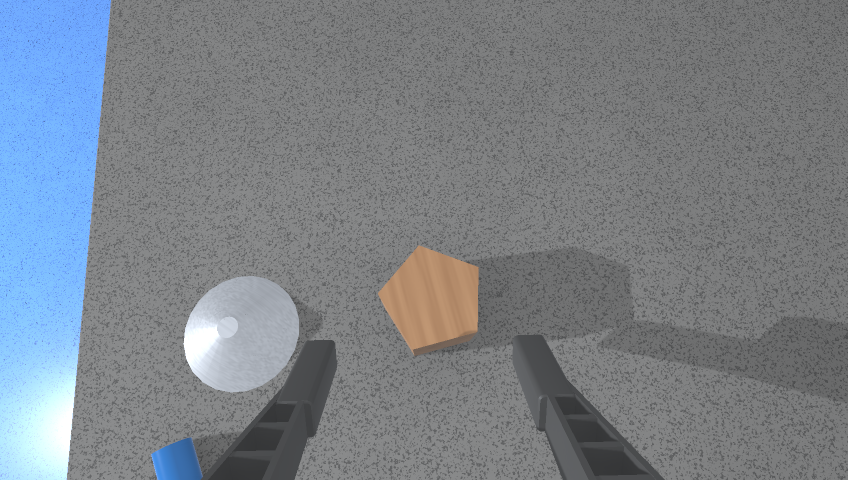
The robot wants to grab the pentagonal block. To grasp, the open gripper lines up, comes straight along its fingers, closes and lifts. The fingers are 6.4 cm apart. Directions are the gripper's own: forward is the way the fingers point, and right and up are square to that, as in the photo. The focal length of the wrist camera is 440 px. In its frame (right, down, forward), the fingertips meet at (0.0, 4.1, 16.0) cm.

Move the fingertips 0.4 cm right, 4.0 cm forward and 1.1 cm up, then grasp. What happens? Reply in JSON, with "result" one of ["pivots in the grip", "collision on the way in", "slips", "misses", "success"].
{"result": "success"}
